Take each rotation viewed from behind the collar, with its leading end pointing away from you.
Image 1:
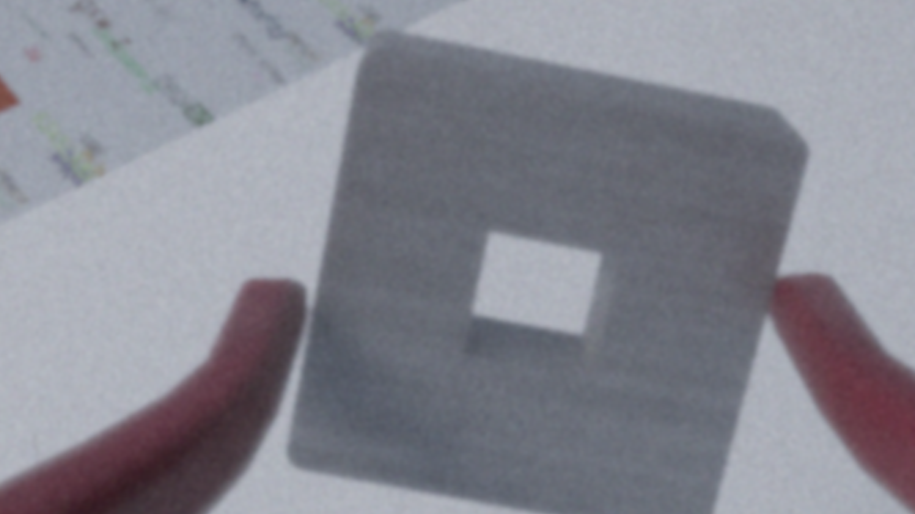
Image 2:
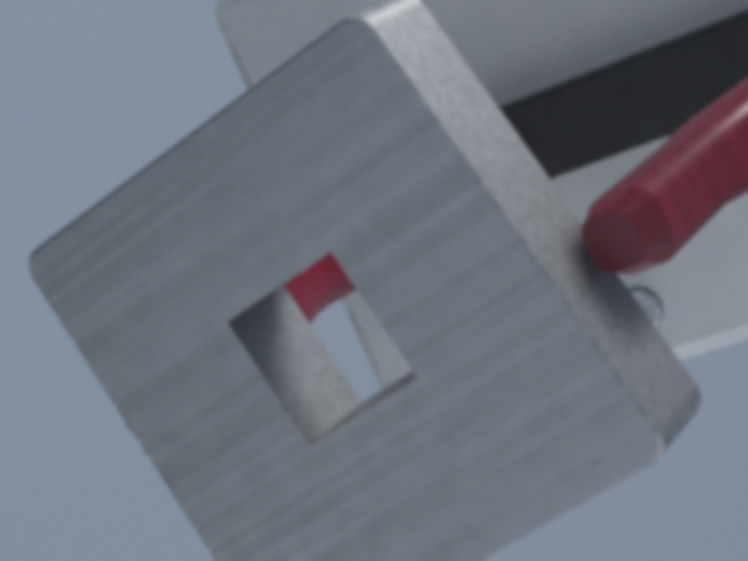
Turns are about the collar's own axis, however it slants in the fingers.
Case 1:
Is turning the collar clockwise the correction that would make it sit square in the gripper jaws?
no
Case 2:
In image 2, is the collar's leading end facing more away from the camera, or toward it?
toward
